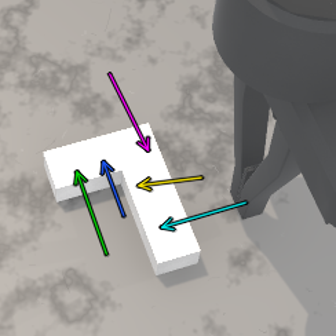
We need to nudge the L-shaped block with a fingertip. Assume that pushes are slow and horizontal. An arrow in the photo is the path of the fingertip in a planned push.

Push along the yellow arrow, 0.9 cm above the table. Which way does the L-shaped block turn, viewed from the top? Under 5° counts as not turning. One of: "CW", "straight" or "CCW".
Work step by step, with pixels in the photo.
The push goes from (201, 177) to (138, 185).
In the photo, it goes mostly left.
The center of mass is at (129, 188).
The push's line passes through the center of mass.
Pushing left, through the center of mass, slides it with almost no turn.
Answer: straight
